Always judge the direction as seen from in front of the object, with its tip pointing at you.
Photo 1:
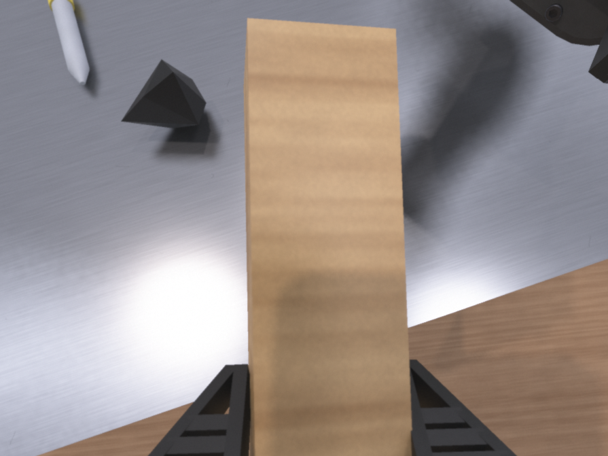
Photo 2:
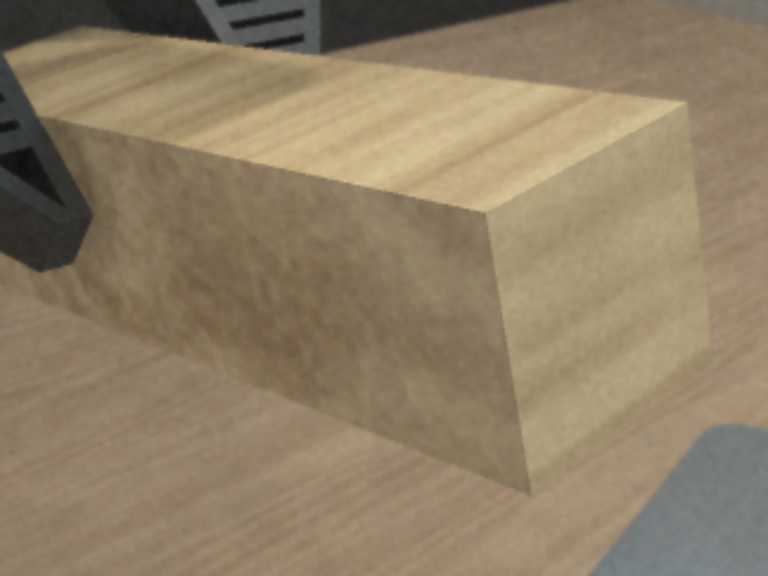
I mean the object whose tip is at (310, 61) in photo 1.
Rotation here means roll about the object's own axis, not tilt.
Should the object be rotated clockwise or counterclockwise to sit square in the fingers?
clockwise
